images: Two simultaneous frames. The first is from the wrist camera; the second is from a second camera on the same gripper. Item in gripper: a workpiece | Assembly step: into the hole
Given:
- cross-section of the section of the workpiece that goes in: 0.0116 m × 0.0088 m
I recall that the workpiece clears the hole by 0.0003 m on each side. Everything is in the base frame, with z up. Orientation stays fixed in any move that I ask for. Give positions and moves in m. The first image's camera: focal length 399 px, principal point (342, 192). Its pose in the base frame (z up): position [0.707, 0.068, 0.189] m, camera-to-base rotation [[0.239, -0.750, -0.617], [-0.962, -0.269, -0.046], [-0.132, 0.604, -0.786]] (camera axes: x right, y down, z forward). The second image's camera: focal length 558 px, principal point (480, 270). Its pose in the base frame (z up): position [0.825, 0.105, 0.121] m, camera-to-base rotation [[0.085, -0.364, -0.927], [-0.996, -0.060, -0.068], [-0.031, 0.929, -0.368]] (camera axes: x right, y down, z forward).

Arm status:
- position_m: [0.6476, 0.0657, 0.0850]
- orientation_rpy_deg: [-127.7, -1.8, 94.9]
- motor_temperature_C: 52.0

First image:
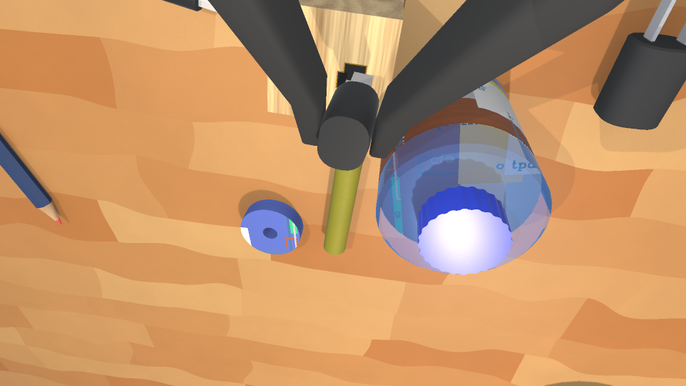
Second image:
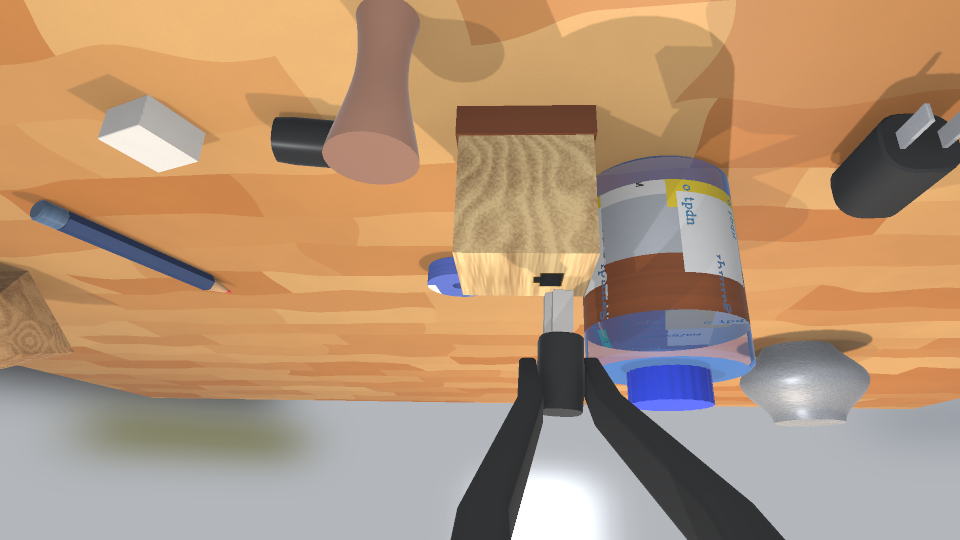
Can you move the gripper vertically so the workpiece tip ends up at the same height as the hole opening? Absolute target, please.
[0.6476, 0.0657, 0.0794]
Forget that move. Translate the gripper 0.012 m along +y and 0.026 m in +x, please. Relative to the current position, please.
[0.0260, 0.0120, 0.0000]
